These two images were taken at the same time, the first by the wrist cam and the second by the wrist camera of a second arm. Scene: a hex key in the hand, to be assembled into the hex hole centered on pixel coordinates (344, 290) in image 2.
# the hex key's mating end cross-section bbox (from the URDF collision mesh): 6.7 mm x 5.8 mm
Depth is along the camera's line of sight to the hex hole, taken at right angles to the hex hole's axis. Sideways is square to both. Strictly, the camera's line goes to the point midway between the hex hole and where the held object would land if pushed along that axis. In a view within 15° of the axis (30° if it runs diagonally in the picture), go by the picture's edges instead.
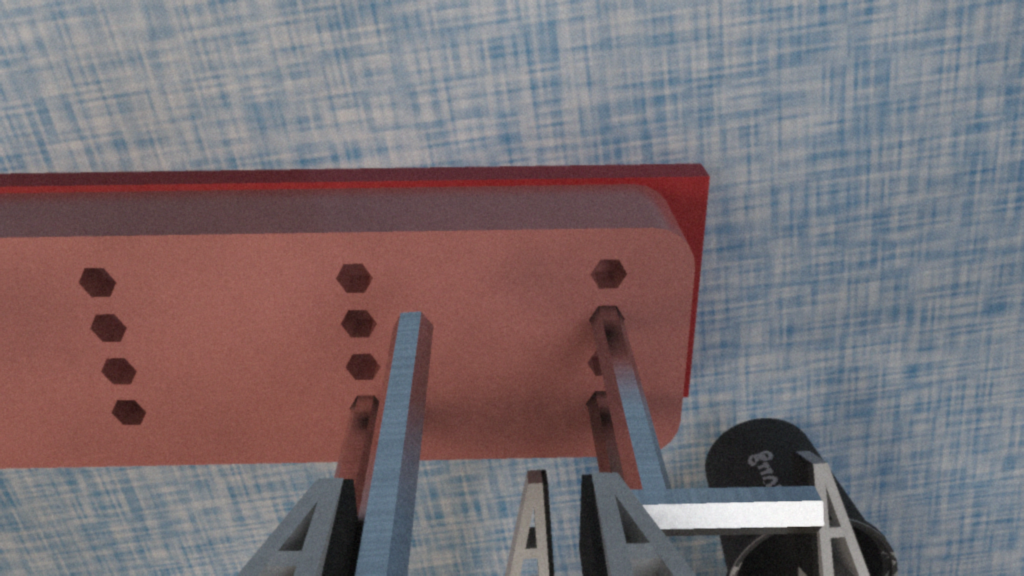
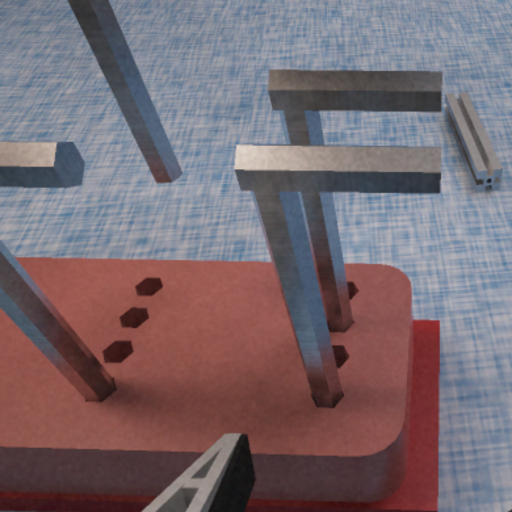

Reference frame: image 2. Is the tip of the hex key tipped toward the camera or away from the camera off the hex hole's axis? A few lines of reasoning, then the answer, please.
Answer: If it were straight, the hex key would be seen about 58° from end-on
It's seen about 56° from end-on
Its rear end leans 58 - 56 = 2° toward the camera, so its tip points away from the camera
Answer: away
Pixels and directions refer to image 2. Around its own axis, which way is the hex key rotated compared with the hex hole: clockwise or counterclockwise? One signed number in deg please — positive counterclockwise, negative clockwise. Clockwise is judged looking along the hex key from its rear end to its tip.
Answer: 4
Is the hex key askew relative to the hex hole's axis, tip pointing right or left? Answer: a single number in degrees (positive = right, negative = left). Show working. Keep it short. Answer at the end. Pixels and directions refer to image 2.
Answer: Tip at (168, 175)
30 mm back along its center line: (103, 34)
If it were straight, that would be at (105, 32)
The difference has a component of 2.1 px left
At about 6.19 px/mm, that's 2.1 / 6.19 = 0.3 mm
Its rear end leans asin(0.3 / 30) = 1° that way, so its tip points right
Answer: 1
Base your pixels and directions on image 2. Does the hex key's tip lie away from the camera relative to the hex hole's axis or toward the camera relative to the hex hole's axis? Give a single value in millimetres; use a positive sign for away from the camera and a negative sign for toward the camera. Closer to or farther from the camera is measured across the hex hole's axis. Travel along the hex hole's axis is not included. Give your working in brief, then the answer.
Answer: Image 2: tip at (168, 175), hex hole at (344, 290)
Image 1: tip at (413, 326), hex hole at (608, 274)
Let g be the gap along the axis, d the offset away from image 2's camera, and s the offset to the right in image 2
s ≈ -30.6 mm
In image 2 it looks 30.6 mm out along the axis: 0.68 g + 0.72 d + 0.12 s = 30.6
In image 1 it looks -0.4 mm out along the axis: 0.45 g - 0.89 d - 0.11 s = -0.4
Solving: g = 29.9 mm, d = 19.4 mm
Answer: 19.4
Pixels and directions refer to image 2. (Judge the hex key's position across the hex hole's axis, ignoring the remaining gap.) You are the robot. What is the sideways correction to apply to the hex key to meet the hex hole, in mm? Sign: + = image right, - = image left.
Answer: +30.6 mm
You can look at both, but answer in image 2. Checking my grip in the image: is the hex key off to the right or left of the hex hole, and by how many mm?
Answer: Left, 30.6 mm
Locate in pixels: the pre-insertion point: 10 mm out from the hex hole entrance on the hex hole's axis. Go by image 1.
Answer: (615, 297)
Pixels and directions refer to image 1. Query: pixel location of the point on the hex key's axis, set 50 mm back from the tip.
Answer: (380, 553)
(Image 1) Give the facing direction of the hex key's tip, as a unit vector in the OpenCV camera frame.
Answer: [-0.02, -0.47, 0.88]
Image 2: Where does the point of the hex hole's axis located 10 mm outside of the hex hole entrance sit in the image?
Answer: (339, 262)
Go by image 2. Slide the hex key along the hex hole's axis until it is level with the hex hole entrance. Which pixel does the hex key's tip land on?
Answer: (210, 272)
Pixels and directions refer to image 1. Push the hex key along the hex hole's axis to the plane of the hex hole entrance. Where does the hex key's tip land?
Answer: (425, 251)
